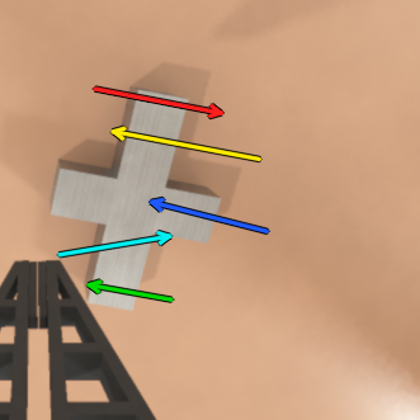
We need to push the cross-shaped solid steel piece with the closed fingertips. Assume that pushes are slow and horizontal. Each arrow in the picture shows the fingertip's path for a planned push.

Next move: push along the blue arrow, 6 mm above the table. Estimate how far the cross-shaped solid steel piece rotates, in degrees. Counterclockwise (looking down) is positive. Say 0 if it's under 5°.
0
